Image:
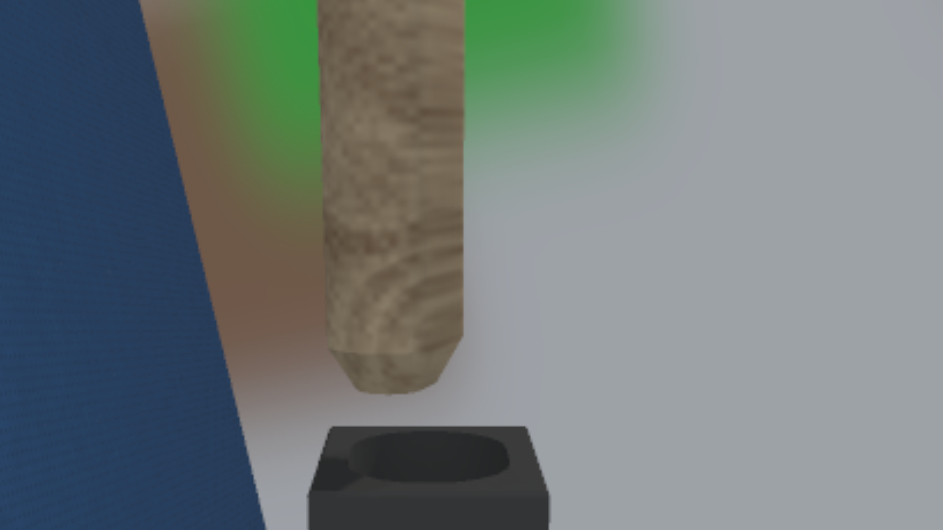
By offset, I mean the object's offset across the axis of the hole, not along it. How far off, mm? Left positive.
2.9 mm
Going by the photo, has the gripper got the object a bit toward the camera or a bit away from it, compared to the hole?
A bit toward the camera, 1.9 mm.
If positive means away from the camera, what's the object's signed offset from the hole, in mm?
-1.9 mm
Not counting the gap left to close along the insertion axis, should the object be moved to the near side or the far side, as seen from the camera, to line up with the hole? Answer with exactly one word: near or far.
far
